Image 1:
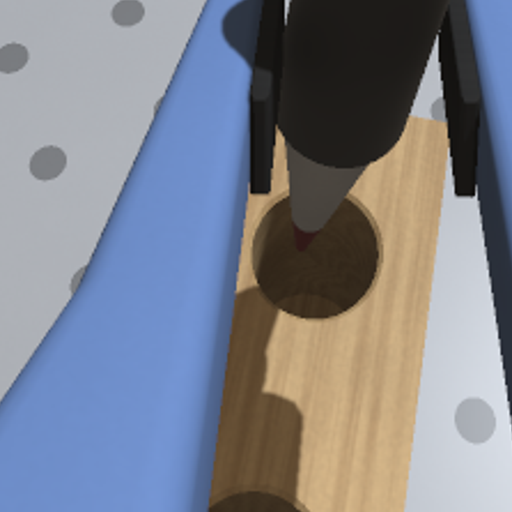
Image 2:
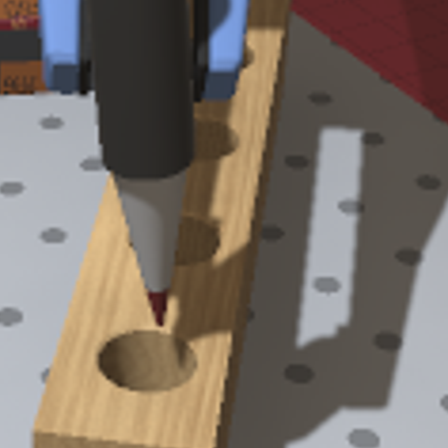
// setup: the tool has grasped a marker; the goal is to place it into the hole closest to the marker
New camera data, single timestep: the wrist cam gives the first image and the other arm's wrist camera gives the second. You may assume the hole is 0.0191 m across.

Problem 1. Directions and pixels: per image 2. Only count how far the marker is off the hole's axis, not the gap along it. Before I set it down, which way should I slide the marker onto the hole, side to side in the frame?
Left
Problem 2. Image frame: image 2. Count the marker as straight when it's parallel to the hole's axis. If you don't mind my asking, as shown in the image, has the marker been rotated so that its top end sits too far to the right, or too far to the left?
Its top end sits 5° too far to the left.
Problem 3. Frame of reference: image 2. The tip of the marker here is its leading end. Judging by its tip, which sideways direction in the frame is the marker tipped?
Right
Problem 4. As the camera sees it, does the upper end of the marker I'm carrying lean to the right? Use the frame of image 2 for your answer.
No
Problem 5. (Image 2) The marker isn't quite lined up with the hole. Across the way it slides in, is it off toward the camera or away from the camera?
away
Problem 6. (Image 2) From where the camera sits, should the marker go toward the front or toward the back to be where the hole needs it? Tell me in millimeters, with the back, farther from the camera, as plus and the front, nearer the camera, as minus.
-2.4 mm
